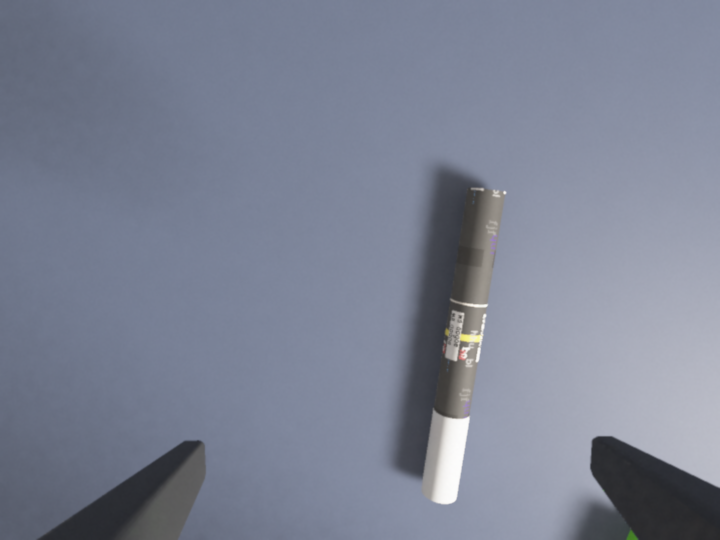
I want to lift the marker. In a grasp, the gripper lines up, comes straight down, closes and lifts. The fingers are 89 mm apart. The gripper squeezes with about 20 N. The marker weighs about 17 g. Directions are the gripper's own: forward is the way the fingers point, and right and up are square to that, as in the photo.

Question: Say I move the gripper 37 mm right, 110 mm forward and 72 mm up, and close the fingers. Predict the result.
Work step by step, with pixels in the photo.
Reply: Open fingertips: [359, 169] and [564, 168]
Their height above the table: 4 mm
Way in: clear.
Between the pads: nothing. They close 3 mm to the side of it.
Answer: The fingers miss it, and close on air.
